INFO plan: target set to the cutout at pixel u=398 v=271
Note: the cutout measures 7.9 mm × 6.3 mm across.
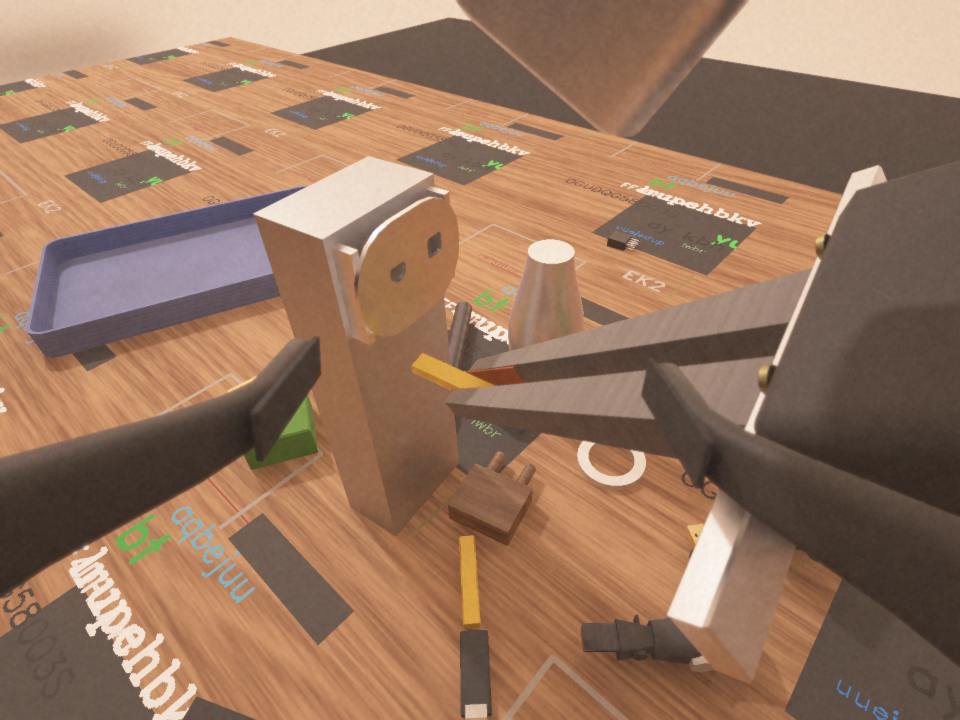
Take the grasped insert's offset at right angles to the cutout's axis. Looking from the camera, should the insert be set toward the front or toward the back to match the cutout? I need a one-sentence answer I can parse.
It should be set toward the front.
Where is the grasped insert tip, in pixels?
x=418, y=362
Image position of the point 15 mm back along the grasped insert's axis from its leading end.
x=452, y=378
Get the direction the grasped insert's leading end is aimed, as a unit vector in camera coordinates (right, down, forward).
[-0.83, -0.36, 0.43]
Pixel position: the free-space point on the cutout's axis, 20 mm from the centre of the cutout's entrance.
x=446, y=289
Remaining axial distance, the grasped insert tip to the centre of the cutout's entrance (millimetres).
11 mm
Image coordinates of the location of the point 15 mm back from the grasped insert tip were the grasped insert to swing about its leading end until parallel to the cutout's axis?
x=452, y=378
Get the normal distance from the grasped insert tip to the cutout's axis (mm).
31
